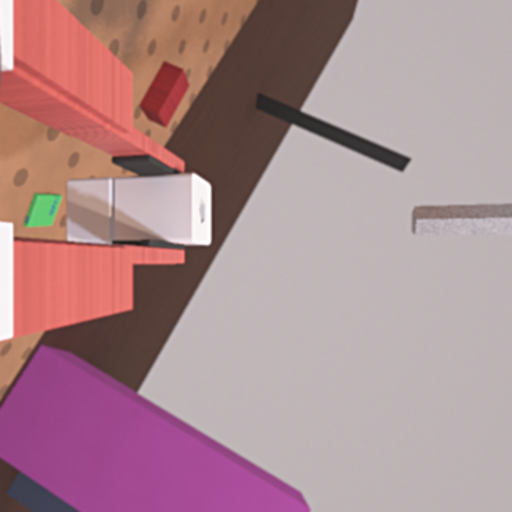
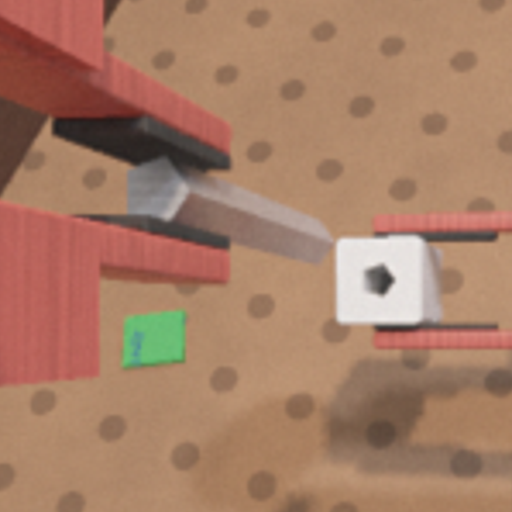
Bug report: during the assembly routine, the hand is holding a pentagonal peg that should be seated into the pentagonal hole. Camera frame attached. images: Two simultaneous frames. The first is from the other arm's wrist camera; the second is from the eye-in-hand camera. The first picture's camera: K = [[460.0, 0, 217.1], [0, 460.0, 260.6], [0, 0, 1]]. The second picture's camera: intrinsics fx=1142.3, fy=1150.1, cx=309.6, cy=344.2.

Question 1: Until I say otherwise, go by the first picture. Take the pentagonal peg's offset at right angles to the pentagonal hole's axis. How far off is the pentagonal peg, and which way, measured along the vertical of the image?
5 mm toward the bottom

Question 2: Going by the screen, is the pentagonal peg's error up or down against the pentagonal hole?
The error is down on the screen.
